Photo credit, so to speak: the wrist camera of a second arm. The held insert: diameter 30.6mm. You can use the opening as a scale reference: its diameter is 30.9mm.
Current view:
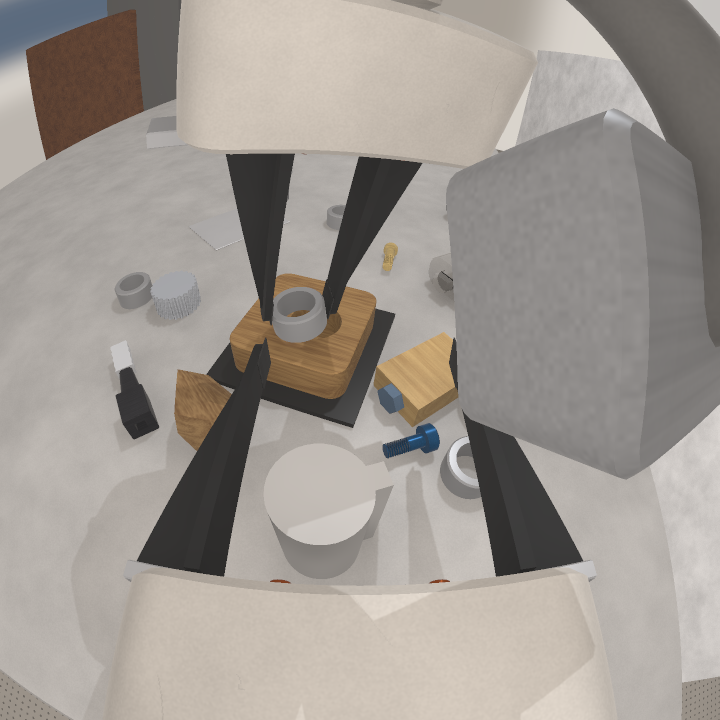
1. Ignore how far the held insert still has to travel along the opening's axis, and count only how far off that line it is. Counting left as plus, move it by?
-9.0 mm
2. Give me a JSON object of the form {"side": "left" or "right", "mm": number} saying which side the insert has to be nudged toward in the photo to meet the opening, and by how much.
{"side": "right", "mm": 9.0}
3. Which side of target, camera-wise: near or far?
Near.
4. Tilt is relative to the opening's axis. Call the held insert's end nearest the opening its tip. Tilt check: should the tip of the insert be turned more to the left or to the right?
left
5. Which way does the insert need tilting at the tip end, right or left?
Left
